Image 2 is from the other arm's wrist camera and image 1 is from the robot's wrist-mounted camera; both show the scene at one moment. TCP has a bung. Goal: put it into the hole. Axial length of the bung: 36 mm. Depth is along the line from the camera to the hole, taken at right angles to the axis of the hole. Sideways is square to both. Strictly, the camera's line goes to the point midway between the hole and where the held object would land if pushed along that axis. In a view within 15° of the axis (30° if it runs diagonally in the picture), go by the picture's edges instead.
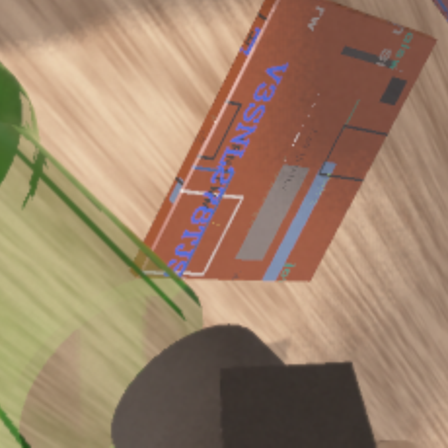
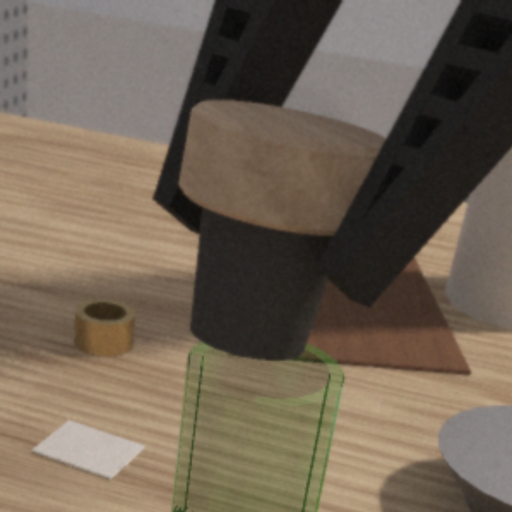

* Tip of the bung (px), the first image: [189, 394]
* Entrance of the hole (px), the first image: [107, 381]
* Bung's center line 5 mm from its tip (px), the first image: [211, 426]
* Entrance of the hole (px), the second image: [265, 366]
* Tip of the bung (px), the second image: [247, 337]
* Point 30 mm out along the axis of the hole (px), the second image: [291, 205]
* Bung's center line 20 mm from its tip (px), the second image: [271, 224]
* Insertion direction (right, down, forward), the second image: [-0.09, 0.82, 0.57]
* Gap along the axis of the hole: 7.5 mm
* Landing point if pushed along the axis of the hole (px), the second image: [241, 375]
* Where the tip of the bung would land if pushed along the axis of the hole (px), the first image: [151, 353]
